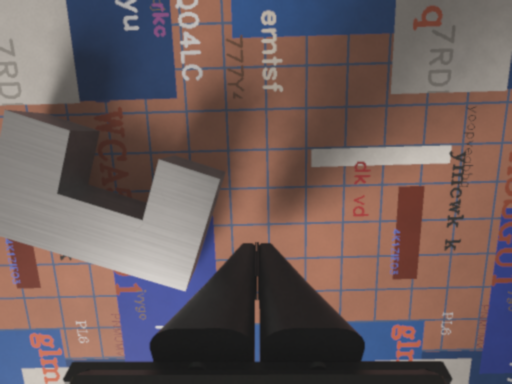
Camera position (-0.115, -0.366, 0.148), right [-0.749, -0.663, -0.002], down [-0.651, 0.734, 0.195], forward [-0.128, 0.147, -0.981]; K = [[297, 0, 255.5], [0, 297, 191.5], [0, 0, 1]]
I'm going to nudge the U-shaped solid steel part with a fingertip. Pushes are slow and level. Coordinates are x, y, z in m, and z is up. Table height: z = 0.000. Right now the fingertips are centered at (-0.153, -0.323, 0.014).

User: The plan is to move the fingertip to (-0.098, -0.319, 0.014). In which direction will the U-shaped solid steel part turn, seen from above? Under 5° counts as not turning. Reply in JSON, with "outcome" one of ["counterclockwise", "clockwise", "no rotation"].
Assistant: {"outcome": "counterclockwise"}
